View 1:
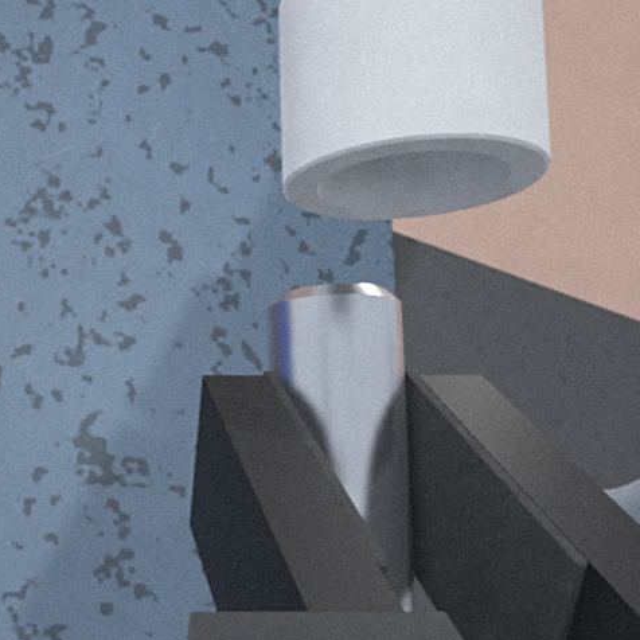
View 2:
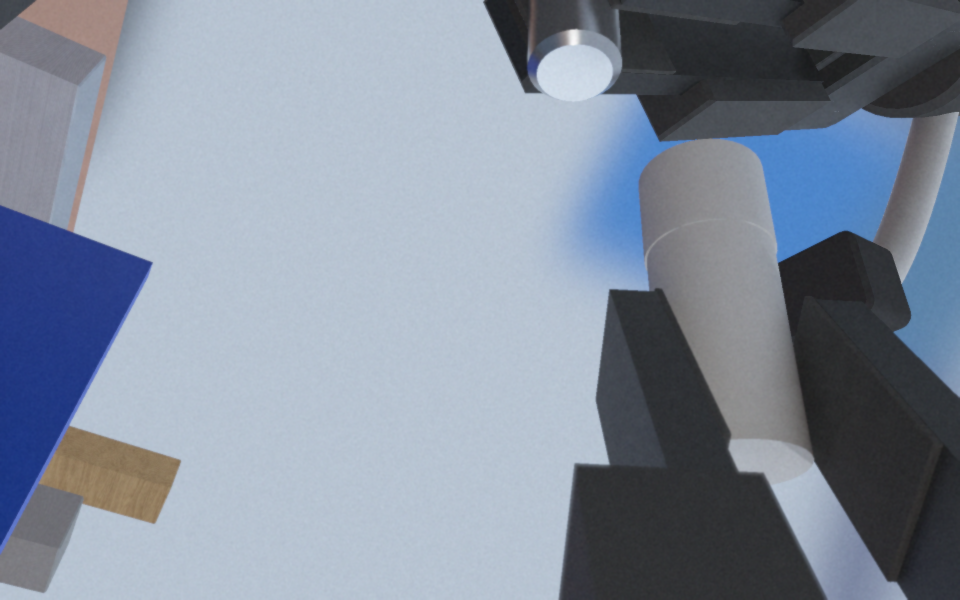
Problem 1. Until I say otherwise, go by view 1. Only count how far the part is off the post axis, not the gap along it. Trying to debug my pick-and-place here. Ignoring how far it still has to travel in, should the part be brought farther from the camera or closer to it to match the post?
Farther
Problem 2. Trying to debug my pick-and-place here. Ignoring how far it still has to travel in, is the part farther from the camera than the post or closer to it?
Closer
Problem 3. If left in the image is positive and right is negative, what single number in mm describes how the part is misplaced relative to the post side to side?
-8.2 mm
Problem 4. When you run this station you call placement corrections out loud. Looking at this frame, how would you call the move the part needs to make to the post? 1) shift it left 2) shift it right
1
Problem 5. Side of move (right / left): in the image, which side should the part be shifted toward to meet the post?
Left
